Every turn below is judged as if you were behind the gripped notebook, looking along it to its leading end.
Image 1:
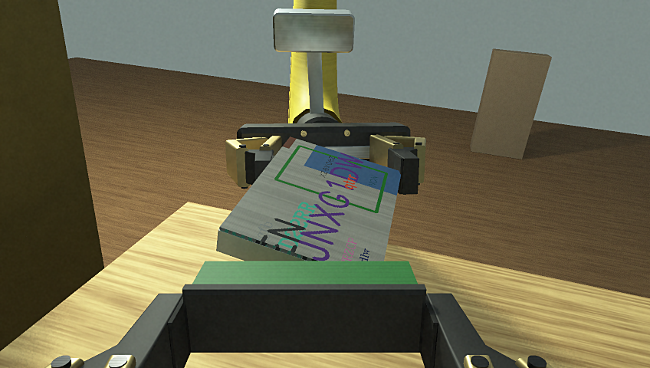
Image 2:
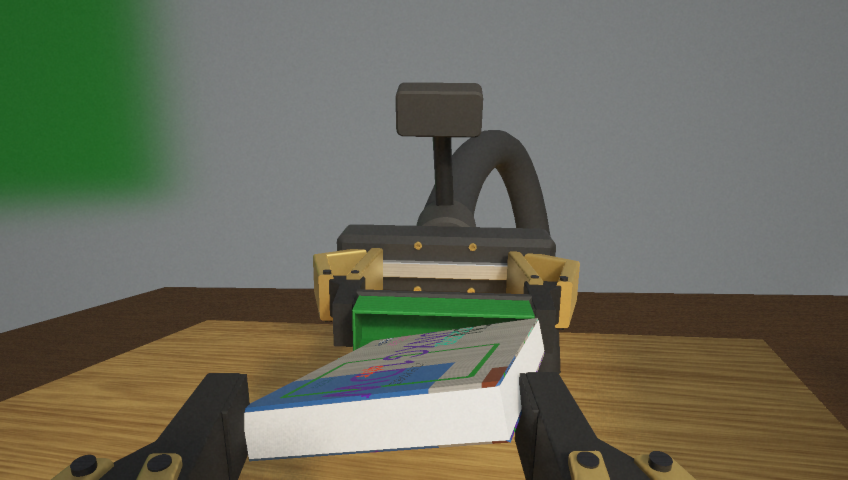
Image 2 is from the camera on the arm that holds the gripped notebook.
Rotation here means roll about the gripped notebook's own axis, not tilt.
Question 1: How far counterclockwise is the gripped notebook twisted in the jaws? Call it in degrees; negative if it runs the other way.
11
